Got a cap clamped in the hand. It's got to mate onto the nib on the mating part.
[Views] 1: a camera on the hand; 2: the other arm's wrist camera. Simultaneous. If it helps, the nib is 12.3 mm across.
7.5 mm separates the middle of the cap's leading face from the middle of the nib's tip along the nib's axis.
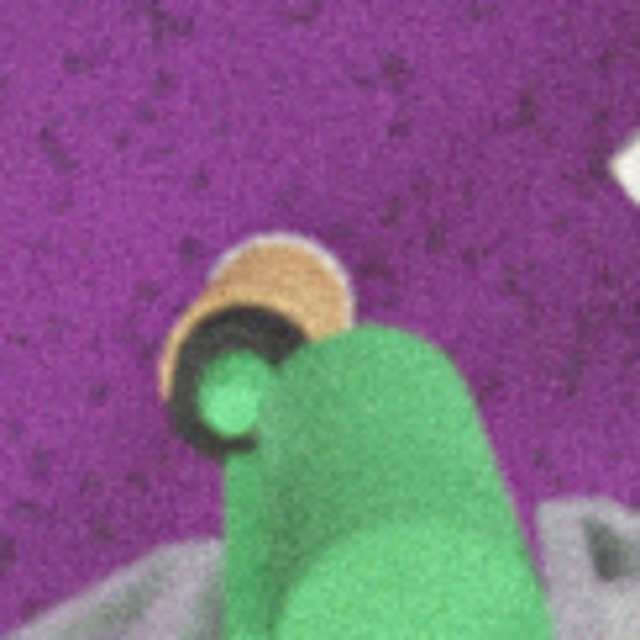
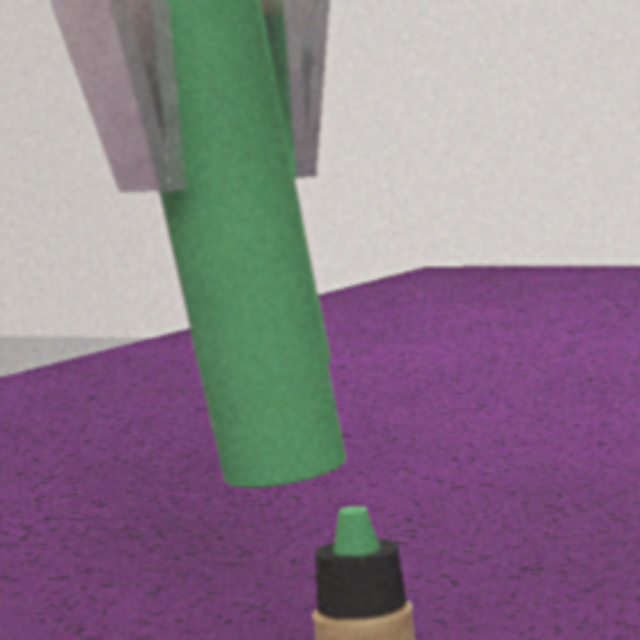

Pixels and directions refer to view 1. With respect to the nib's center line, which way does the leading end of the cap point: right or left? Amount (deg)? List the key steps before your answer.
Leading end at [367, 431]
50 mm back along its center line: [409, 630]
If it were straight, that would be at [339, 583]
The difference has a component of 69.6 px right
At about 17.97 px/mm, that's 69.6 / 17.97 = 3.9 mm
Its rear end leans asin(3.9 / 50) = 4° that way, so its leading end points left
Answer: 4° left

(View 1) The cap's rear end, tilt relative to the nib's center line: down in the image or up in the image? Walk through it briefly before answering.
Leading end at [367, 431]
50 mm back along its center line: [409, 630]
If it were straight, that would be at [339, 583]
The difference has a component of 48.0 px down in the image
At about 17.86 px/mm, that's 48.0 / 17.86 = 2.7 mm
Its rear end leans asin(2.7 / 50) = 3° that way, so its leading end points up in the image
Answer: Down

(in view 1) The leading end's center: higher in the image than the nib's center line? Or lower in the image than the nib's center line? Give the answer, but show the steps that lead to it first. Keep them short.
Leading end at [367, 431], nib at [233, 406]
Gap along the axis ≈ 7.5 mm
Pushed straight on, it lands at [370, 414]
Its miss has a component of 8.6 px down in the image
Scale that way ≈ 13.37 px/mm
Offset = 8.6 / 13.37 = 0.6 mm
Answer: Lower

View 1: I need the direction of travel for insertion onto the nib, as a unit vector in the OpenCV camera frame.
[0.00, -0.07, 1.00]

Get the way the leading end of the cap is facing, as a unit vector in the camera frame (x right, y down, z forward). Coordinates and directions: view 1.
[-0.08, -0.13, 0.99]

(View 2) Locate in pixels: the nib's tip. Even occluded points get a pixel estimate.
[352, 510]

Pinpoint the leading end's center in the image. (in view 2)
[286, 470]

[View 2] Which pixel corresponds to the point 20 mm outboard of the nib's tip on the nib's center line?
[338, 360]

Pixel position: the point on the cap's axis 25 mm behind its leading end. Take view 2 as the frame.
[244, 272]

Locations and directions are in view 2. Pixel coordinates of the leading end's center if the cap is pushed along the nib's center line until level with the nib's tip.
[292, 527]

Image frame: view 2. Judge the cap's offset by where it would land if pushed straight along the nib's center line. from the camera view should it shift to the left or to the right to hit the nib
to the right

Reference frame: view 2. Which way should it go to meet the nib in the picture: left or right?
Right
